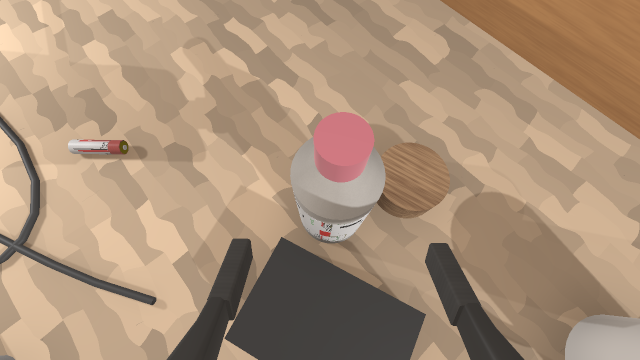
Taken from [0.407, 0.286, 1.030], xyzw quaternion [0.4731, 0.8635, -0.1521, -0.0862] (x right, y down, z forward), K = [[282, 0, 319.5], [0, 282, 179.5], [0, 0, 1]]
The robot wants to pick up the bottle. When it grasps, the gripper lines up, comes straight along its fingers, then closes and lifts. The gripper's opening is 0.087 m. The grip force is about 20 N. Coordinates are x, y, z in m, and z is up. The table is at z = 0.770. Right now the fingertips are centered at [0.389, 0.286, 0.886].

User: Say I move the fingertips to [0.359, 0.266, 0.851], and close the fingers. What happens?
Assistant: It's held firmly, and lifts cleanly.

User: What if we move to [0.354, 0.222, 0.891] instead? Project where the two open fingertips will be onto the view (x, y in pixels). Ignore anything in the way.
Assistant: [195, 131] and [350, 134]

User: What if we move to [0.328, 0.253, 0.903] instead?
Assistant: [264, 111] and [429, 115]

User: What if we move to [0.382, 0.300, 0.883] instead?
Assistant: [283, 252] and [454, 256]

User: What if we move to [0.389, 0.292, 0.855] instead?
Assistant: [270, 259] and [416, 263]

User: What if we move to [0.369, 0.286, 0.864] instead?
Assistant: [280, 224] and [426, 227]

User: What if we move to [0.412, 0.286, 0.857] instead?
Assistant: [238, 289] and [390, 292]

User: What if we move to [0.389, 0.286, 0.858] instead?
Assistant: [262, 254] and [409, 257]

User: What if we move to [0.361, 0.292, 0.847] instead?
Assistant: [297, 223] and [430, 226]
